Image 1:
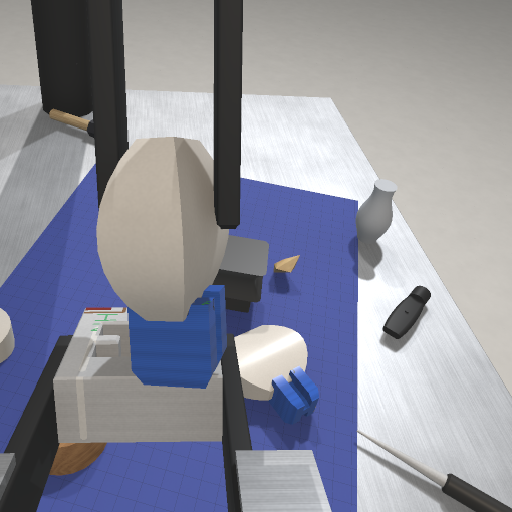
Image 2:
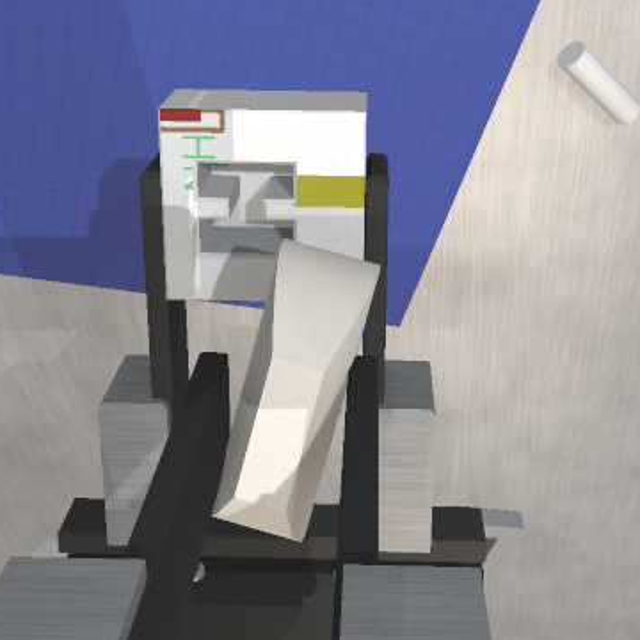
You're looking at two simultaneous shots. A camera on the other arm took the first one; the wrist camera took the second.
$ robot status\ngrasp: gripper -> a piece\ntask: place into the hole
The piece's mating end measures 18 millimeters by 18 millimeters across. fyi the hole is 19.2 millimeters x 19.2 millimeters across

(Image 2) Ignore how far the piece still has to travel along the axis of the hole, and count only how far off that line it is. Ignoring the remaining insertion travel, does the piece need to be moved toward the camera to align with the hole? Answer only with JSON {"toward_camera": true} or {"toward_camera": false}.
{"toward_camera": true}
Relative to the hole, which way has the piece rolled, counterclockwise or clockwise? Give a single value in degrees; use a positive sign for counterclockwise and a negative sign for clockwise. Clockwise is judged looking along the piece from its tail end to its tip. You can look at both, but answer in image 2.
-14
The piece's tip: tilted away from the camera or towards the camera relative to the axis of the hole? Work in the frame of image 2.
away
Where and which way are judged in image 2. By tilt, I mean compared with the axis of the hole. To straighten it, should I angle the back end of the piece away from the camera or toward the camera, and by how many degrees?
Away from the camera, 9 degrees
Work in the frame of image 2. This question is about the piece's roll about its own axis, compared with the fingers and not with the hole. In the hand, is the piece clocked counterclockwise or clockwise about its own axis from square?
clockwise
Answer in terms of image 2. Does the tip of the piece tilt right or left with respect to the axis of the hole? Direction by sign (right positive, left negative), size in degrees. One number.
4
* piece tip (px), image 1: [182, 374]
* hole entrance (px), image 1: [131, 337]
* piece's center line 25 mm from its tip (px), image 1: [177, 268]
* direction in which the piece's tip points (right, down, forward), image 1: [0.05, 0.99, 0.11]
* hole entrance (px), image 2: [245, 210]
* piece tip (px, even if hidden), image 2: [316, 324]
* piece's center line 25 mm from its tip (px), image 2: [301, 366]
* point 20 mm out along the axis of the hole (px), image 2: [230, 248]
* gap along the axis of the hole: 2.8 mm
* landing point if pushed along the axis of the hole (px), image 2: [316, 318]
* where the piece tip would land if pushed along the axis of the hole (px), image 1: [182, 384]
